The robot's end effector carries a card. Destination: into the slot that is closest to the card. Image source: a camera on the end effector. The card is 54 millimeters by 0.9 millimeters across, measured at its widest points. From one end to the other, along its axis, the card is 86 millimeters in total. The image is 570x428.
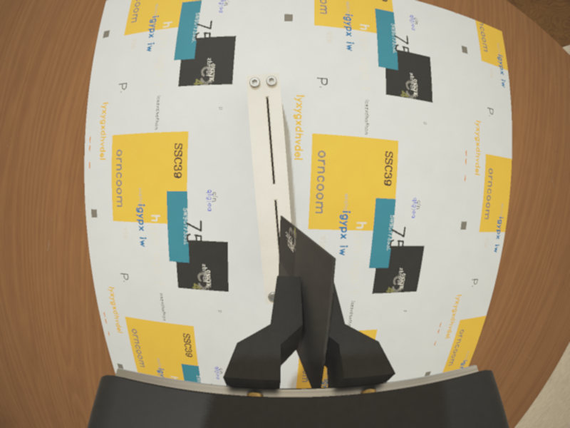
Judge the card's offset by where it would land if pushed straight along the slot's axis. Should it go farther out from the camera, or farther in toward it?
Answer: Farther in toward the camera, 7.0 mm.

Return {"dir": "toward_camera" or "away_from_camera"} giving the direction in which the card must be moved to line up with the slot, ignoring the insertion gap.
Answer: {"dir": "toward_camera"}

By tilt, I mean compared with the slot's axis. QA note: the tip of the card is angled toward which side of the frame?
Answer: Left

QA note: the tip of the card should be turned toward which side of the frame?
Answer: Right

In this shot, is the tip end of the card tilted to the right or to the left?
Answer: It's tilted to the left.

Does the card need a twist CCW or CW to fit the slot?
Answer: It needs a 6° twist CCW.

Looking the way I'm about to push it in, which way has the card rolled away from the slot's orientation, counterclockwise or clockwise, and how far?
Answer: Clockwise, 6°.

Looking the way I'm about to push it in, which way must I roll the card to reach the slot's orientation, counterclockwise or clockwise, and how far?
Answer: Counterclockwise, 6°.
